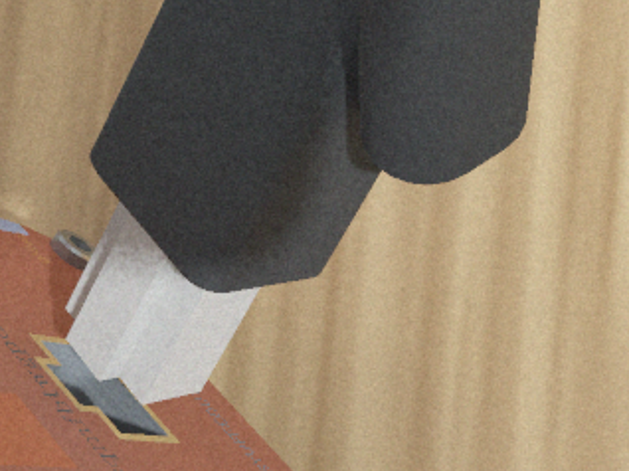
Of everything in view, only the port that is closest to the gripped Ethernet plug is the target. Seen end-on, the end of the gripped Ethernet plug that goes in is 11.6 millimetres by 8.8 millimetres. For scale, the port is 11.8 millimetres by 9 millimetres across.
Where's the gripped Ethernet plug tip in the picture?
[131, 351]
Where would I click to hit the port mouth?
[104, 389]
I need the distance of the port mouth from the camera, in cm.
15.2 cm
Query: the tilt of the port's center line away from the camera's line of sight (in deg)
68.9°
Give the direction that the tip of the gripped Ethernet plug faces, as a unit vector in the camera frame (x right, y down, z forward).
[-0.45, 0.75, 0.48]
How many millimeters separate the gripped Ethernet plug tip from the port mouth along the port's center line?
4.1 mm
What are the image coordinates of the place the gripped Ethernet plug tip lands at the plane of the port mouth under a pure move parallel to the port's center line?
[104, 389]
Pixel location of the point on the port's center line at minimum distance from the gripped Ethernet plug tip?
[132, 351]
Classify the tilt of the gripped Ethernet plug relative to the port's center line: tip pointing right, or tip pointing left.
right
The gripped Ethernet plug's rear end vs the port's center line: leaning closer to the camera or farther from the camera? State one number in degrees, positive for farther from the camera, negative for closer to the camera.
-16.8
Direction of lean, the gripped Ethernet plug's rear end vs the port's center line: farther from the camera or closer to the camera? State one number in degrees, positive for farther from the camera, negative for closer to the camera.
-16.8
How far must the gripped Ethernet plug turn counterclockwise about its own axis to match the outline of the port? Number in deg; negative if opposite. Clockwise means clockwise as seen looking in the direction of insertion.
-0.2
